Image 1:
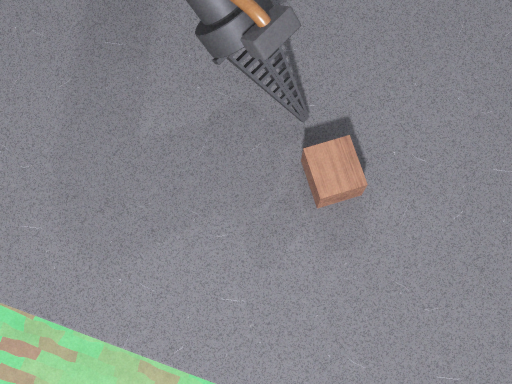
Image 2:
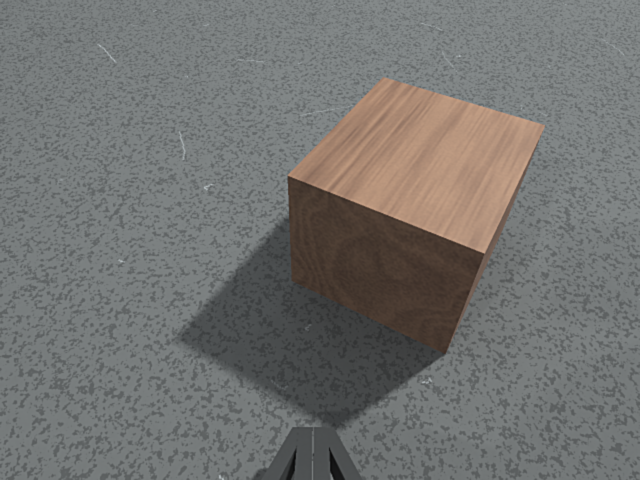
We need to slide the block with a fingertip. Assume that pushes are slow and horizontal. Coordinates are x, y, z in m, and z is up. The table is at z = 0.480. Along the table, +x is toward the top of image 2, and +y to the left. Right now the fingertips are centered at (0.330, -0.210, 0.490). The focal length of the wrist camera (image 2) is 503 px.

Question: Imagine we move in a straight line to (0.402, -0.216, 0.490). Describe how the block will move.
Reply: It slides, and turns clockwise by about 30° (seen from above).
